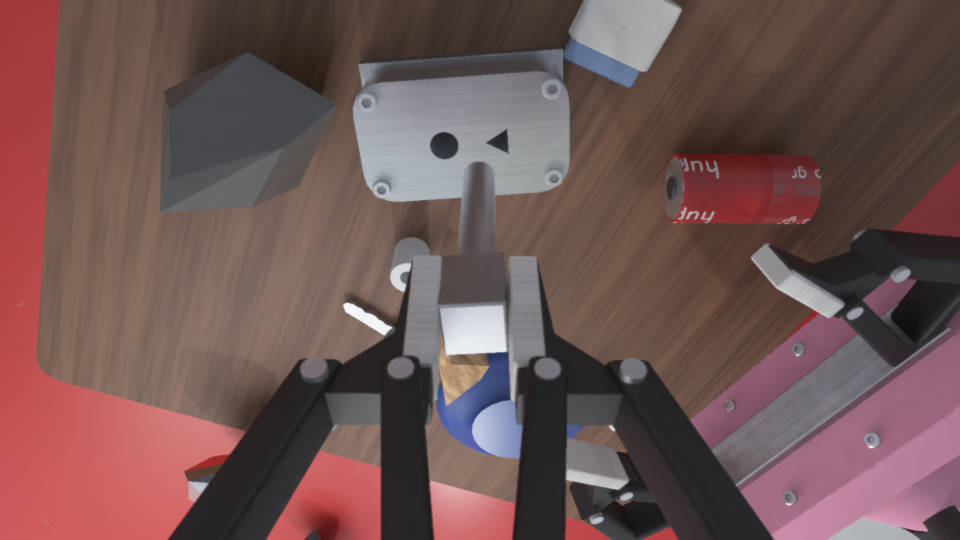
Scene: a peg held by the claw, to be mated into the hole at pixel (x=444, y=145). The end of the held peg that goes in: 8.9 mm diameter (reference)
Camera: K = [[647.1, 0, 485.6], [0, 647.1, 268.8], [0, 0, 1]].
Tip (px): [479, 175]
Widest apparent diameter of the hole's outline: 29 px
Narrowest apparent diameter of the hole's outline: 27 px
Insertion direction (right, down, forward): [0.00, -0.51, 0.86]
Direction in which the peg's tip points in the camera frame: [0.01, -0.59, 0.81]
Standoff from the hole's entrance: 37.8 mm
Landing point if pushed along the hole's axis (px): [480, 130]

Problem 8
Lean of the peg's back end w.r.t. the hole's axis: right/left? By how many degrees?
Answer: 0°

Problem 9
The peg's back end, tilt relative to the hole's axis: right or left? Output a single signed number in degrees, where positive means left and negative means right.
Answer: 0

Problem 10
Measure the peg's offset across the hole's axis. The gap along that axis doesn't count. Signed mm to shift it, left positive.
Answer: 11.3 mm

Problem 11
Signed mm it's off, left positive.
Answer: -11.3 mm

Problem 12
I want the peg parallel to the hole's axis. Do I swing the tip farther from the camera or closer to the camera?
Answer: Farther

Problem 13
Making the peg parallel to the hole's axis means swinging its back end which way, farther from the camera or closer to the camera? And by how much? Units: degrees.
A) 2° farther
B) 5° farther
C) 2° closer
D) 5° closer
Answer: D

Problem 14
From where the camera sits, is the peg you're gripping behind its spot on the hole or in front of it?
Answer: In front

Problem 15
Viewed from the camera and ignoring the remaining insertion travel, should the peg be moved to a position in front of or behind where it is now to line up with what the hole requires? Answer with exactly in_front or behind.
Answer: behind
